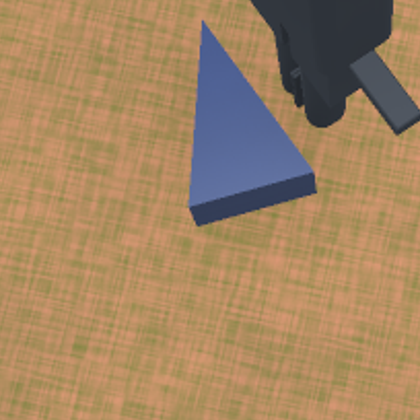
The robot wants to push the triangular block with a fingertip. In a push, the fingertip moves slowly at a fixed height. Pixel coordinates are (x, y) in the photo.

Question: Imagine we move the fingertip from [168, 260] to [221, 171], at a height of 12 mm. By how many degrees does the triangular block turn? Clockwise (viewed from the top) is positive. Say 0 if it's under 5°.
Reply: 0
